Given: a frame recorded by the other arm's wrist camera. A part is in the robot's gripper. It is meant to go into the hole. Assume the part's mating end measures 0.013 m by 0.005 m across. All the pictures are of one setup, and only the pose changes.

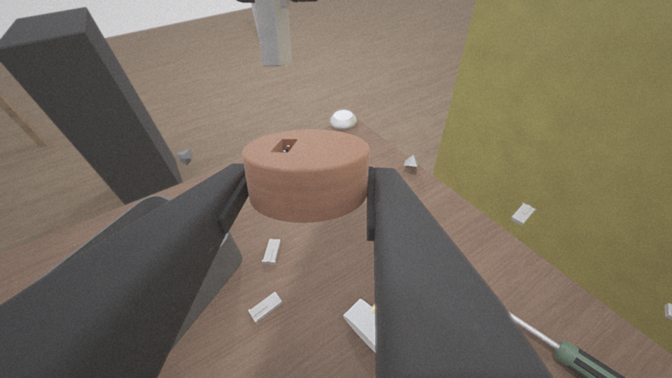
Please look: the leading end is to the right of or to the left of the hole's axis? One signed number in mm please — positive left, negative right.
-0.1
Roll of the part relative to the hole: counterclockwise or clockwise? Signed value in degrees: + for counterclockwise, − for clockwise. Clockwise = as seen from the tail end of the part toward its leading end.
0.0
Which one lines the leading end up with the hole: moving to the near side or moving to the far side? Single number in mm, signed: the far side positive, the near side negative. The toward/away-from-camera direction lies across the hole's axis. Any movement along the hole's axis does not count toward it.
0.2
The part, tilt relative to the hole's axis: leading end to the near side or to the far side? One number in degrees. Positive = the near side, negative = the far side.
-0.5
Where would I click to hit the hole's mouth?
[284, 145]

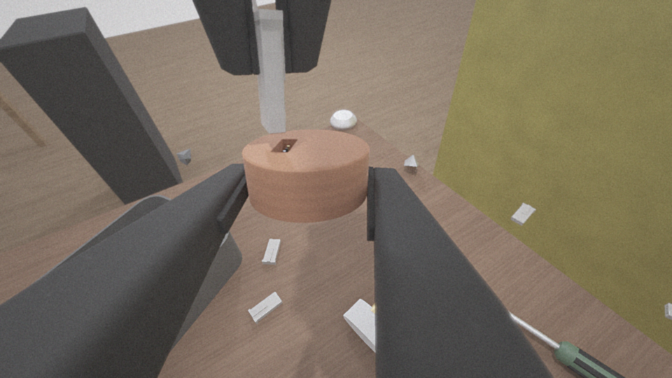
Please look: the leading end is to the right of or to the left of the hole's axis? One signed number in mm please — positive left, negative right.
3.0
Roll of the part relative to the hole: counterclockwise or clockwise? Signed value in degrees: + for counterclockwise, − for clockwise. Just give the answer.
28.8
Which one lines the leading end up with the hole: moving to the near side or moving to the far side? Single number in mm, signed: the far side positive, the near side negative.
2.5
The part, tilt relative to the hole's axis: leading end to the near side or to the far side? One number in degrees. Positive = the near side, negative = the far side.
1.3
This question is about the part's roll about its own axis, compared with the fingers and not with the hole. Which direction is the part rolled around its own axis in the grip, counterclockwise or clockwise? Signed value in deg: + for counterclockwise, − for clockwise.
0.0
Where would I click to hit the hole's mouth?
[284, 145]

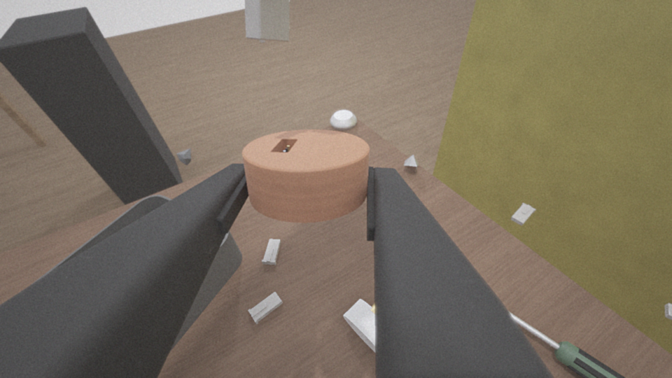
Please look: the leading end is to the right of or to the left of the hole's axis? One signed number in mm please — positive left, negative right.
1.9
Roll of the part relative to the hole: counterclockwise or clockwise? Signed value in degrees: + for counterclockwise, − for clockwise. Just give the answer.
-20.9
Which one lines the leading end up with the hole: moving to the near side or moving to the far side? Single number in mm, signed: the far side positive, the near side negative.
-2.6
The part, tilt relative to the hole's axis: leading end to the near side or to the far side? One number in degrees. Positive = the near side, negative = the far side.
-1.2
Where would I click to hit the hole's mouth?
[284, 145]

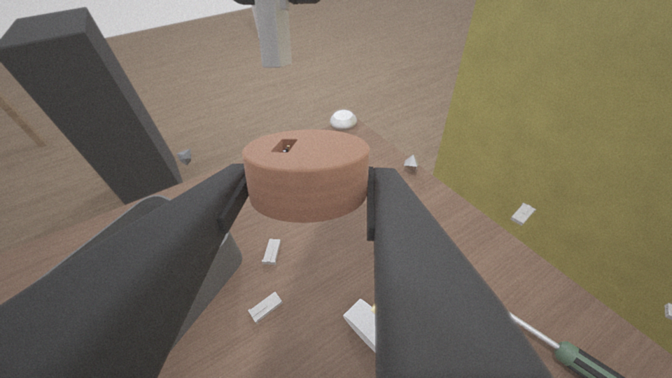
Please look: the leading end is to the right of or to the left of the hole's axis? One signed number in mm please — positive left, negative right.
0.0
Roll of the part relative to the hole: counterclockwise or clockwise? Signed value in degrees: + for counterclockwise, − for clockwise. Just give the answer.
0.0
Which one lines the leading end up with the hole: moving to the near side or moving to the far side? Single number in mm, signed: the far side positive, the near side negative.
0.0
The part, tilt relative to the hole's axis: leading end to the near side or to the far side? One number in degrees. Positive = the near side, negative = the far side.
0.0
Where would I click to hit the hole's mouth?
[284, 145]

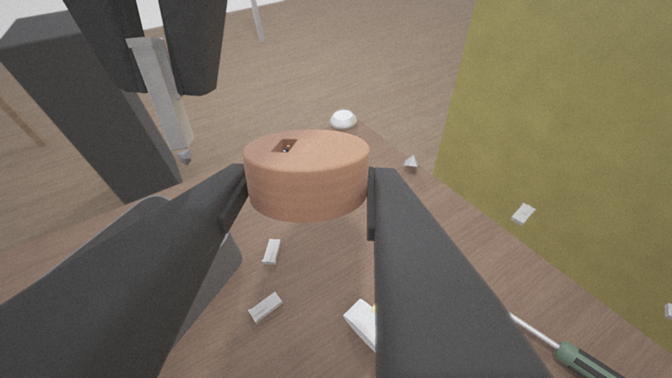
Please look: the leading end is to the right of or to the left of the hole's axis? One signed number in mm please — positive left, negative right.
30.3
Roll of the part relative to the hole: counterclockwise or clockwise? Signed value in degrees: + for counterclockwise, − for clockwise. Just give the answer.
22.1
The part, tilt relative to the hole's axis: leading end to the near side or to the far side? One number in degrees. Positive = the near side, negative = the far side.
2.1
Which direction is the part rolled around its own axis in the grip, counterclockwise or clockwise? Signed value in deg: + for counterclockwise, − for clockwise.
22.1
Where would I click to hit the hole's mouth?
[284, 145]

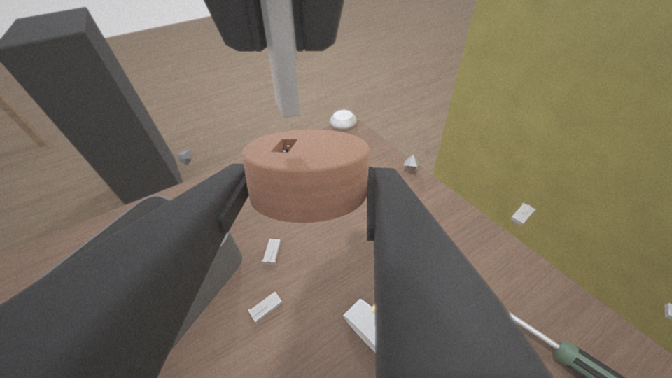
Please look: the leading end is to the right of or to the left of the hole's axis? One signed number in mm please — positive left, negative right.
-1.7
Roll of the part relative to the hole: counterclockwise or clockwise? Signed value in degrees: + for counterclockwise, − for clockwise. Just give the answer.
24.7
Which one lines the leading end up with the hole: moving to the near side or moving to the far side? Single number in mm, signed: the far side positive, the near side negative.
3.5
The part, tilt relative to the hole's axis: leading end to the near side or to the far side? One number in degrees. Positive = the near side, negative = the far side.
-9.9
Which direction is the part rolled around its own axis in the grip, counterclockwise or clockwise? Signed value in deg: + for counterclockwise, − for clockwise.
24.7
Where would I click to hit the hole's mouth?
[284, 145]

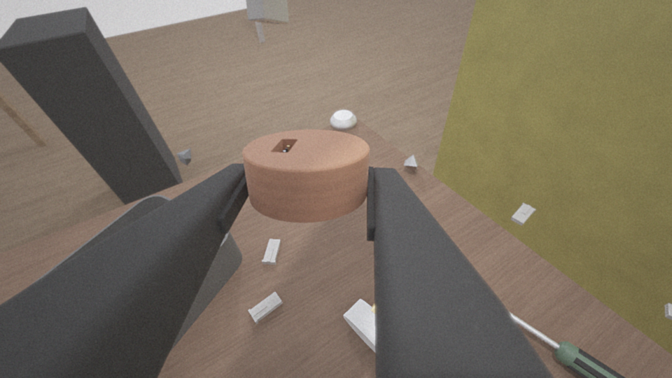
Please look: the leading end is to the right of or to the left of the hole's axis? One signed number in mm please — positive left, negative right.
1.1
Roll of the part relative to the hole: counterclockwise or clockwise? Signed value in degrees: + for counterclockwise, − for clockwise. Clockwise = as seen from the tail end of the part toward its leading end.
-14.0
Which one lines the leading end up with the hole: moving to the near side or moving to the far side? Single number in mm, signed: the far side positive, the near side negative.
-1.7
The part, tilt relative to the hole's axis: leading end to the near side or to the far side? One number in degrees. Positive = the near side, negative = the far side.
2.5
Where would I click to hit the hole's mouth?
[284, 145]

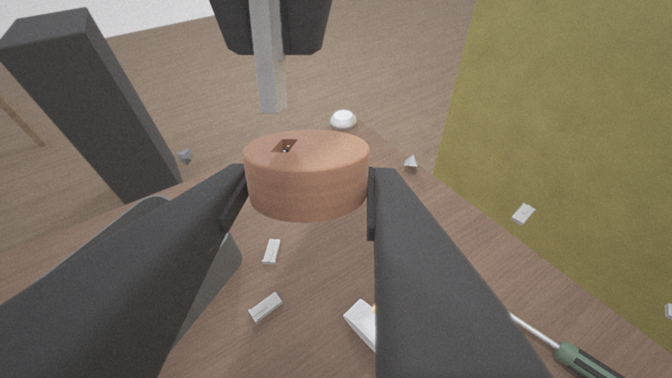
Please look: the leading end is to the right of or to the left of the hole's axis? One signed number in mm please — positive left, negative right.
2.2
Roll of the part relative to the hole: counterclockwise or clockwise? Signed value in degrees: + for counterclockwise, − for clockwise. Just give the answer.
1.8
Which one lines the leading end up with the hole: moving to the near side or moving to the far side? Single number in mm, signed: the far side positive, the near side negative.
-0.7
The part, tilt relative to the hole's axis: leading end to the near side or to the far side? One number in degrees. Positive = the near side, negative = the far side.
2.4
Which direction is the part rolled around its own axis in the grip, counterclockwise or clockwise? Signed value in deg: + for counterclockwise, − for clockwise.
7.5
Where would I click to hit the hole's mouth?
[284, 145]
